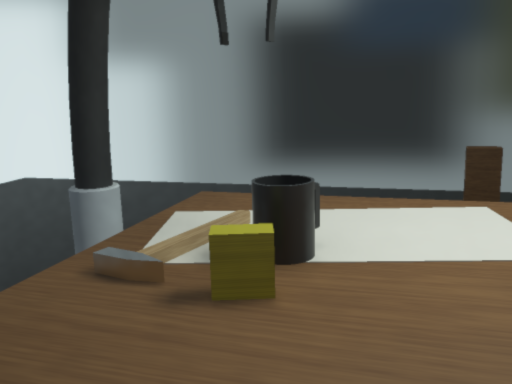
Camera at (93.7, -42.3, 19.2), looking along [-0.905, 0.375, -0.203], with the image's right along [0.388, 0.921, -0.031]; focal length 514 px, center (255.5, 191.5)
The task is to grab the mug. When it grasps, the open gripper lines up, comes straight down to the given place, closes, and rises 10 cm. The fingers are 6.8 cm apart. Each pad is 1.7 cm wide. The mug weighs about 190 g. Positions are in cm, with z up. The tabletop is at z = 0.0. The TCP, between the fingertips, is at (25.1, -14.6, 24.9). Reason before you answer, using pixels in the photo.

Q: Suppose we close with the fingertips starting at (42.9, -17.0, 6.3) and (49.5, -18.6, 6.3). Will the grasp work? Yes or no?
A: Open fingertips: (291, 200) and (306, 214)
Their height above the table: 6.3 cm
Way in: clear.
The fingers overlap it by 2.4 cm from their tips.
Width at the pads: 0.7 cm
Once gripped, the pads press on it about 5° from head-on.
Weight: about 190 g
Center of mass: (287, 221), 3.6 cm horizontally from the middle of where it's gripped
The pads can hold that.
Answer: Yes
